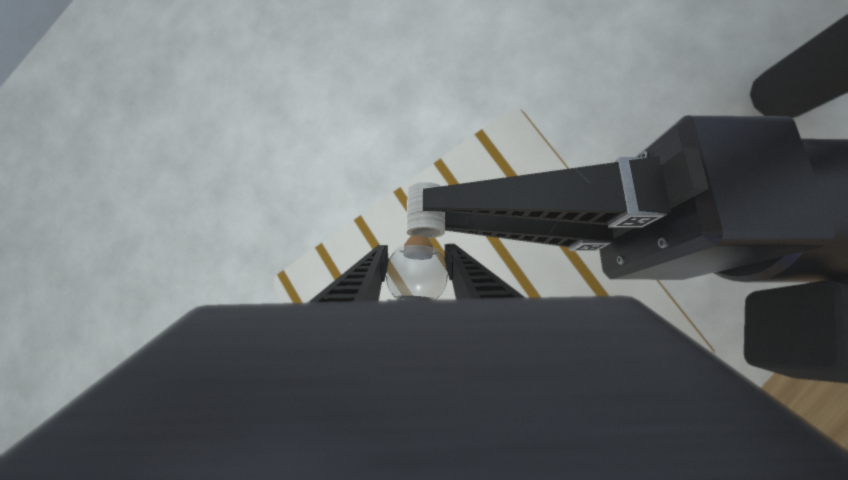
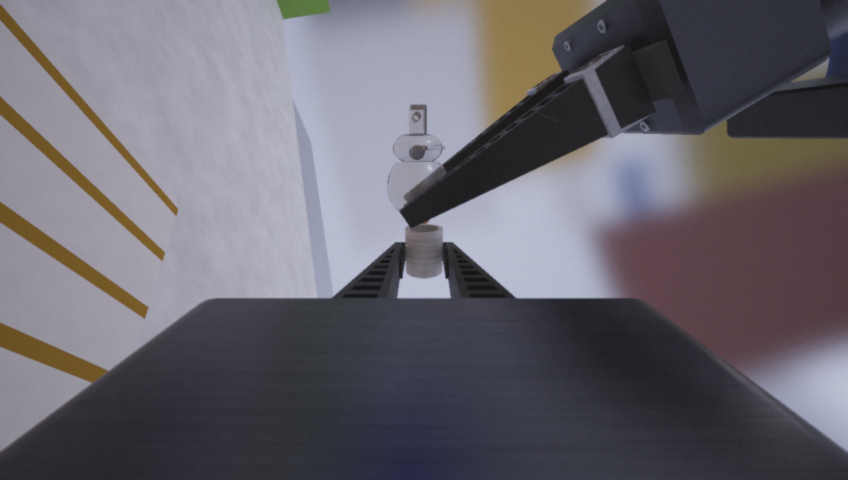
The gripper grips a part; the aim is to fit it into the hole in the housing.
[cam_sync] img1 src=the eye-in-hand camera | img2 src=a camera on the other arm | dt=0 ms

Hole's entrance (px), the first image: (425, 232)
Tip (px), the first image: (419, 238)
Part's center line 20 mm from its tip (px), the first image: (416, 277)
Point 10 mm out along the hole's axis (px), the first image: (425, 251)
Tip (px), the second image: (418, 222)
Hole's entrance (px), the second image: (423, 228)
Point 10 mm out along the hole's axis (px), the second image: (423, 208)
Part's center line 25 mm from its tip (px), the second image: (417, 173)
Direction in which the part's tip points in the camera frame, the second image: [0.00, 0.97, 0.23]
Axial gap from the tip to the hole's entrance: 2.2 mm
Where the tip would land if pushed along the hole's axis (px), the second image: (418, 226)
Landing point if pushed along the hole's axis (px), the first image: (419, 234)
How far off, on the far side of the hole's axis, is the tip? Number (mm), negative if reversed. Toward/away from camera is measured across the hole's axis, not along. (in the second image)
3.4
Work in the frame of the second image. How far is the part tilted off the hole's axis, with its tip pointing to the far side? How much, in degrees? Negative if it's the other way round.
-2.7
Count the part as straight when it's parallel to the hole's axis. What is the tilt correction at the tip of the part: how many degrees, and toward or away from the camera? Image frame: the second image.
2.7° away from the camera
